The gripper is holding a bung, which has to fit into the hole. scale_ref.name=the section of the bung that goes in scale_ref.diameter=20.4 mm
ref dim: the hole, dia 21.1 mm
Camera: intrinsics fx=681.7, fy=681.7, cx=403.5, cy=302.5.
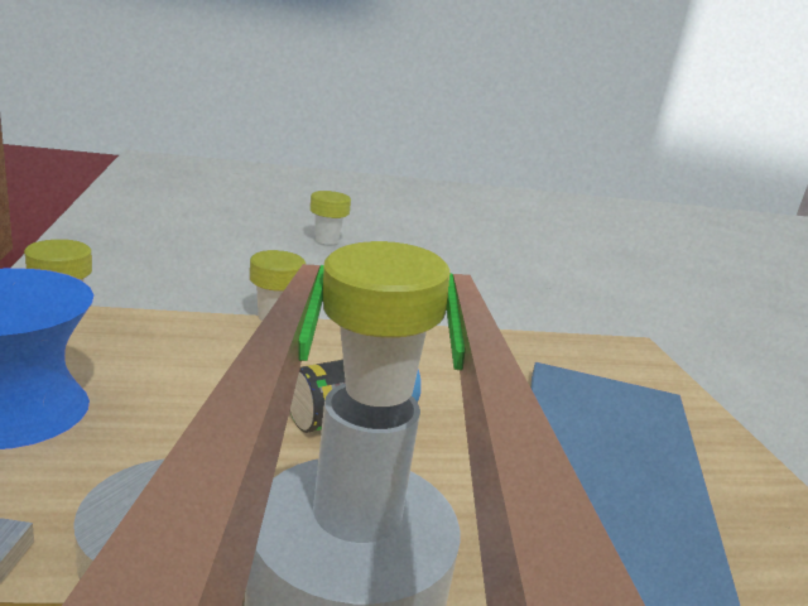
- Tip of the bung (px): (379, 387)
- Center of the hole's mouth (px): (372, 405)
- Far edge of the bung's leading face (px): (381, 370)
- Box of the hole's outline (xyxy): [331, 383, 414, 429]
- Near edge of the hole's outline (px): (369, 428)
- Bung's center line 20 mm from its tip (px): (384, 315)
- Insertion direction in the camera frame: [-0.14, 0.91, 0.39]
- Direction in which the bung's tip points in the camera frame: [-0.07, 0.90, 0.42]
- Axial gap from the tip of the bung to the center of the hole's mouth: 6.2 mm
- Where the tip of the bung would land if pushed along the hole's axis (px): (376, 409)
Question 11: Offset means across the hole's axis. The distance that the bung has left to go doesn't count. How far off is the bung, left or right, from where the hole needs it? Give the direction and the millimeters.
1.0 mm right
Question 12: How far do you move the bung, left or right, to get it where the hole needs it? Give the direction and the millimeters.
1.0 mm left
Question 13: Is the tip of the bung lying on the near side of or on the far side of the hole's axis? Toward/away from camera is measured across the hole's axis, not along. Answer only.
Near side
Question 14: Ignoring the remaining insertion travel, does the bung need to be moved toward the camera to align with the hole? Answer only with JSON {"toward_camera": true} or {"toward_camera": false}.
{"toward_camera": false}
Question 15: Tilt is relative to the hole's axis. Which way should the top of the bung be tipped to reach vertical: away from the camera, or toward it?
away
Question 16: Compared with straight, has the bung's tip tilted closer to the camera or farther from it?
Farther from the camera.
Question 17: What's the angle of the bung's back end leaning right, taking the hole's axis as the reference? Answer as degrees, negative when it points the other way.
-4
